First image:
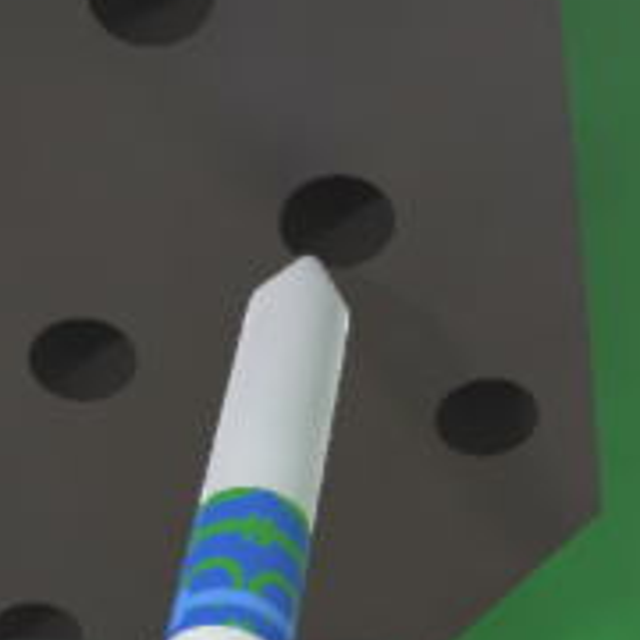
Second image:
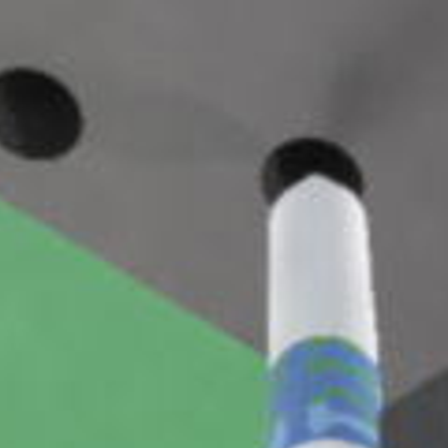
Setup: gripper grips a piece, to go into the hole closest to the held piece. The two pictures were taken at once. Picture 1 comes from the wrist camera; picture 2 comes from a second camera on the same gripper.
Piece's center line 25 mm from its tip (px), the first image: (281, 396)
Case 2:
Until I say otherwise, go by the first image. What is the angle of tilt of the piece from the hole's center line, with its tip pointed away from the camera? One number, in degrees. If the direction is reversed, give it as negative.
+2.8
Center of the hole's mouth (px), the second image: (311, 183)
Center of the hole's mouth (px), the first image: (337, 222)
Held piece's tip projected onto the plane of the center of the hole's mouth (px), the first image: (306, 233)
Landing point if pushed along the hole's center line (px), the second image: (322, 159)
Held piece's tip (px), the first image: (309, 266)
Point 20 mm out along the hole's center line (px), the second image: (291, 267)
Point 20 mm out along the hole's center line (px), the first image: (347, 324)
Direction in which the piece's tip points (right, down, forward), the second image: [-0.04, -0.57, 0.82]
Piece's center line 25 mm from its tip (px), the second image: (319, 281)
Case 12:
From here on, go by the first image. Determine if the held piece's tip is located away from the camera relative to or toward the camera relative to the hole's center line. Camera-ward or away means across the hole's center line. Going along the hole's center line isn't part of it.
Away
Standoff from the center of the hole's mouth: 6.6 mm
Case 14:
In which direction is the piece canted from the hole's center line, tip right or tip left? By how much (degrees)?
9.4° right
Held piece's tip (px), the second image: (316, 185)
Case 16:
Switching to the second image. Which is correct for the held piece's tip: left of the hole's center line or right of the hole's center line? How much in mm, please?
0.7 mm right
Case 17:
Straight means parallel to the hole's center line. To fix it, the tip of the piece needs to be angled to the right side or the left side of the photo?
It needs to be angled to the right side.
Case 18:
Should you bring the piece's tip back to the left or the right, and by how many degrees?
The right, 6.8°
